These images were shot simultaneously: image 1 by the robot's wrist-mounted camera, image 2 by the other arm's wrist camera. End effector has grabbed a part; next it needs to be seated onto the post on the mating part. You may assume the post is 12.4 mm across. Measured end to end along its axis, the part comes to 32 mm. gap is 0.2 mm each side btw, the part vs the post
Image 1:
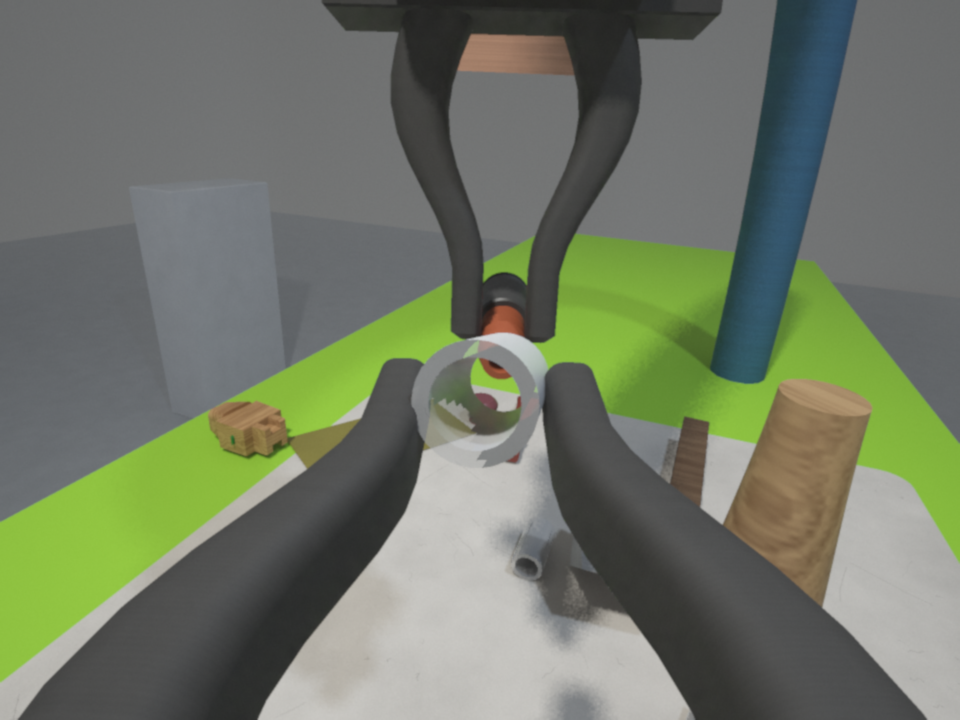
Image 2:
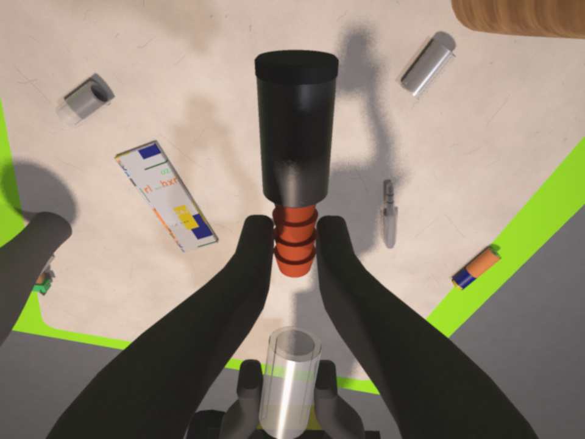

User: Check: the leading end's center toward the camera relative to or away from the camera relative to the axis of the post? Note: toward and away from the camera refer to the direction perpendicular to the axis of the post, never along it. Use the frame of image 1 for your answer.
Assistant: Toward
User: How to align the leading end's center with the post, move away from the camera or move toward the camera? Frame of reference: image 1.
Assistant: Away
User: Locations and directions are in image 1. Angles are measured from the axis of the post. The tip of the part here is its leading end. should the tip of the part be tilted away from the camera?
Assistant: no
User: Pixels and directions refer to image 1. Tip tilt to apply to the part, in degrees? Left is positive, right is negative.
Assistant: +7°
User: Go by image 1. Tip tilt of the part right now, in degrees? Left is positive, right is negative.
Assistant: -7°
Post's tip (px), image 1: (501, 361)
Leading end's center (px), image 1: (503, 378)
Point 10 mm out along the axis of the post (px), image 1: (500, 378)
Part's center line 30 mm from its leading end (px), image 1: (476, 402)
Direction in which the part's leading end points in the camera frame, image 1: [0.16, -0.08, 0.98]
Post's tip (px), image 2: (294, 266)
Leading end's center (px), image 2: (295, 342)
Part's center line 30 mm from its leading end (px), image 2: (284, 412)
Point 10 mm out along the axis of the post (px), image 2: (294, 289)
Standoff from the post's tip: 27 mm
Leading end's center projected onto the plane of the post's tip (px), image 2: (296, 285)
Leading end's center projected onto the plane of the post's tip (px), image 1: (504, 331)
